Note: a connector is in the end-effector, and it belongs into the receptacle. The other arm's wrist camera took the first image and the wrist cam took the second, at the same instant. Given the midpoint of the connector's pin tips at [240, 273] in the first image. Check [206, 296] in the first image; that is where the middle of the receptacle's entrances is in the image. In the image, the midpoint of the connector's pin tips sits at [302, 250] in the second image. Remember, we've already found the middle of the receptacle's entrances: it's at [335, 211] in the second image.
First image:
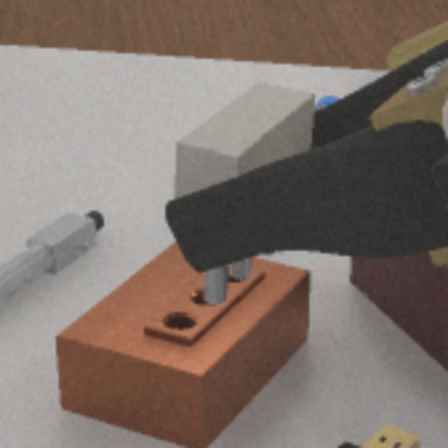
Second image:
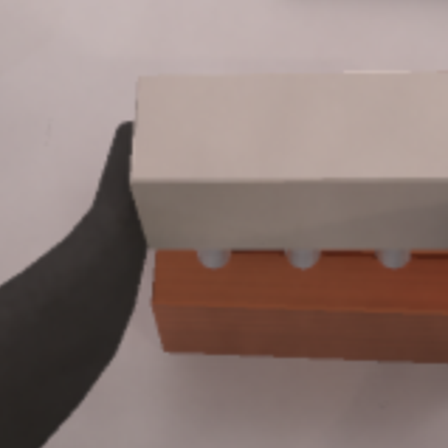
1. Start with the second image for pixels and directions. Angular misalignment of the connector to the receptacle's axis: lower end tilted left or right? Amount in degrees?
0°
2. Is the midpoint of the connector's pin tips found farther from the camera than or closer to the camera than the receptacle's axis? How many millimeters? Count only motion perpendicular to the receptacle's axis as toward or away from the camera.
11.0 mm closer
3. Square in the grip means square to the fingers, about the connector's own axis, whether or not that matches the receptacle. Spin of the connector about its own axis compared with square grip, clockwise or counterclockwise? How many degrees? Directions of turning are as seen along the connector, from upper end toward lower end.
2° counterclockwise
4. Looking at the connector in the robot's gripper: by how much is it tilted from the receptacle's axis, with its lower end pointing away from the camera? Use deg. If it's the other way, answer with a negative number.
3
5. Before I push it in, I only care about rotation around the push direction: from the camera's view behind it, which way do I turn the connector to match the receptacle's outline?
Clockwise
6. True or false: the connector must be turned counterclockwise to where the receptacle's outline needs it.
False
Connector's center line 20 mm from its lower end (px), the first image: [245, 188]
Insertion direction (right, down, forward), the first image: [-0.02, 0.85, 0.53]
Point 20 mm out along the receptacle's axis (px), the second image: [337, 143]
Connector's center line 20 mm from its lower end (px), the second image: [301, 186]
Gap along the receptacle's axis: 10.8 mm
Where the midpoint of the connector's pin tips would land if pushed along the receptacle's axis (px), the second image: [303, 284]
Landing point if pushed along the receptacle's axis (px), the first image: [240, 317]
